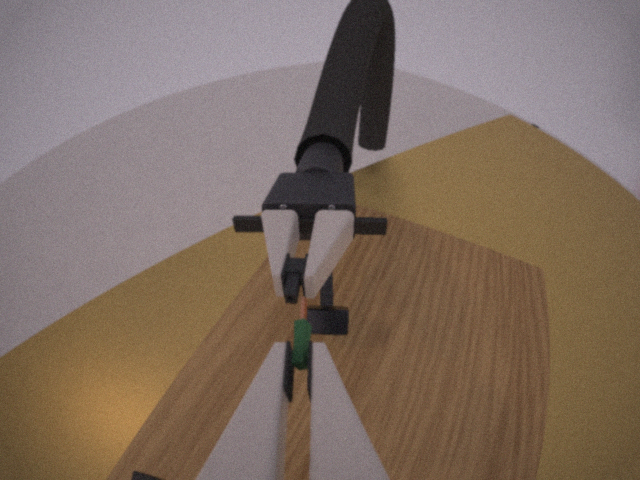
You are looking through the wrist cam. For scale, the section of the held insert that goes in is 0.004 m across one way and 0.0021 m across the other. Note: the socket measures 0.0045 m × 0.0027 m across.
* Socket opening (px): [290, 299]
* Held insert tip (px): [304, 299]
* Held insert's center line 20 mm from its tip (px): [302, 335]
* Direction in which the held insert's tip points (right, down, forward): [0.01, -0.62, 0.78]
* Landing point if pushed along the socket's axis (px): [305, 290]
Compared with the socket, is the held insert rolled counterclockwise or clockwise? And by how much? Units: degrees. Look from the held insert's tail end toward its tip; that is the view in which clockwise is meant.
Unclear from this view: probably between 18.0° counterclockwise and 63.0° counterclockwise. A closer look or another angle would help.
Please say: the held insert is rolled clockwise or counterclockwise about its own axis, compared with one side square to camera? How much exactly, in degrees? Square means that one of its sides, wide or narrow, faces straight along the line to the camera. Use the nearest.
Unclear from this view: probably between 4.0° clockwise and 42.0° counterclockwise. I'd look again from closer, or from another side.
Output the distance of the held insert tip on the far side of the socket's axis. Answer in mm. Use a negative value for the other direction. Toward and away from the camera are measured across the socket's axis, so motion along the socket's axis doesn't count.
-8
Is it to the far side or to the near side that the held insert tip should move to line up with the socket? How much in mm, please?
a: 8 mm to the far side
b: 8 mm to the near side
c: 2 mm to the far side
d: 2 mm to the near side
a
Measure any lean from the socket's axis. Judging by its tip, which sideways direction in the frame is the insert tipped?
Left
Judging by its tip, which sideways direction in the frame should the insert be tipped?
Right
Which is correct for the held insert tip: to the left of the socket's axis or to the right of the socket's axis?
Right
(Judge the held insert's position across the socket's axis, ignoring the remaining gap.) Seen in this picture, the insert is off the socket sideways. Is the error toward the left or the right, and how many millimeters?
Toward the right, 7 mm
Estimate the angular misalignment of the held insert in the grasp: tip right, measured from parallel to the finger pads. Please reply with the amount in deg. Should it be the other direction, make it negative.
0.0
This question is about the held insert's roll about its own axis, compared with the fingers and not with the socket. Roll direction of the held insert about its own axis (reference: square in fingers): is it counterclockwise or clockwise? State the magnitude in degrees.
Hard to tell from this view: probably between 17.0° counterclockwise and 63.0° counterclockwise. I'd look again from closer, or from another side.
